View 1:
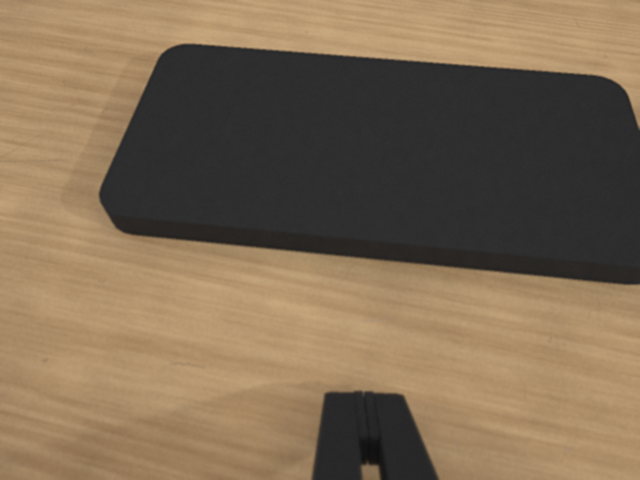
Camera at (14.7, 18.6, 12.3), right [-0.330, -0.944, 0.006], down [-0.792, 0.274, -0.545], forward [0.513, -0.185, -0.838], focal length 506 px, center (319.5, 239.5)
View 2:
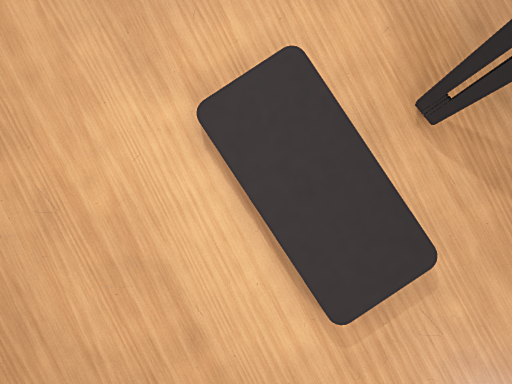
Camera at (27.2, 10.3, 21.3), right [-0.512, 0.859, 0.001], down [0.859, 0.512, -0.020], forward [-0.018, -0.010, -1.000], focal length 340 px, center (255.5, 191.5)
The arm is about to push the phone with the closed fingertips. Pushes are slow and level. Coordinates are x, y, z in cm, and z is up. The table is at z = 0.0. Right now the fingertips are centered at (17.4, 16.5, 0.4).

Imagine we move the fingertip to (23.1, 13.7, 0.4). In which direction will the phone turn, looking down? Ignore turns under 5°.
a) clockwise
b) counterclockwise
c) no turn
c

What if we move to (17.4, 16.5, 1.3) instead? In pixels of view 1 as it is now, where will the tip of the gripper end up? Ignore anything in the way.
(366, 391)

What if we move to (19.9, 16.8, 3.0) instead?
(315, 262)
